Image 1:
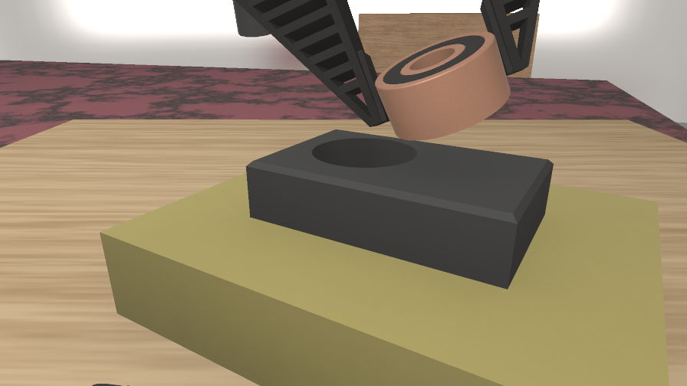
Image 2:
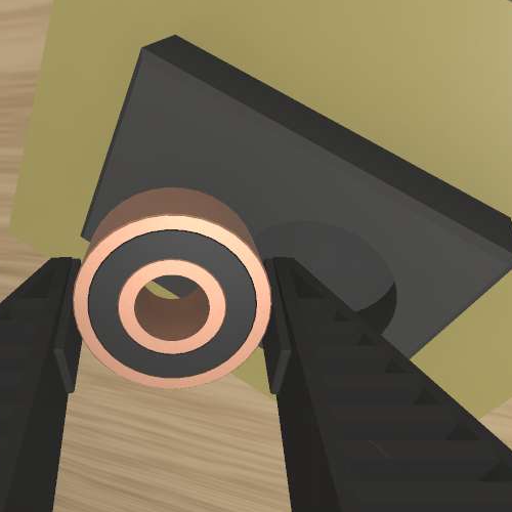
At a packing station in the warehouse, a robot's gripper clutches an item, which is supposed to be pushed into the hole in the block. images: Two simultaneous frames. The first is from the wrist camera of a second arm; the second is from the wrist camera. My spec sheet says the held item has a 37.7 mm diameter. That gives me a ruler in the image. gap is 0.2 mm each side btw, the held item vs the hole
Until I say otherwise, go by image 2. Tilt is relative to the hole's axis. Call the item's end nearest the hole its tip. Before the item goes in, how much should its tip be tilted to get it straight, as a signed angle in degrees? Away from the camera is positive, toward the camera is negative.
-17°
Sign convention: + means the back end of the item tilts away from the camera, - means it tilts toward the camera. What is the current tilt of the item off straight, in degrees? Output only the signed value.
-17
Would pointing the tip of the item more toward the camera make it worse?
No
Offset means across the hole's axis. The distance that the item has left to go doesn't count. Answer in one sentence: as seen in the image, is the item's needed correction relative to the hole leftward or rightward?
Its needed correction is rightward.
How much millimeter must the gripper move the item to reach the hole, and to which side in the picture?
30.0 mm to the right
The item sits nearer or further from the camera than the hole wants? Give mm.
Nearer, 0.6 mm.
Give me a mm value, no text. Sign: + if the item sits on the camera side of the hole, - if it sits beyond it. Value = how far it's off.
0.6
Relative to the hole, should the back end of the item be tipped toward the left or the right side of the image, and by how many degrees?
Toward the left side, 19 degrees
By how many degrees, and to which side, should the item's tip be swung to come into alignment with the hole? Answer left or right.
19 degrees, right
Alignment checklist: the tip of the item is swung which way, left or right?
left
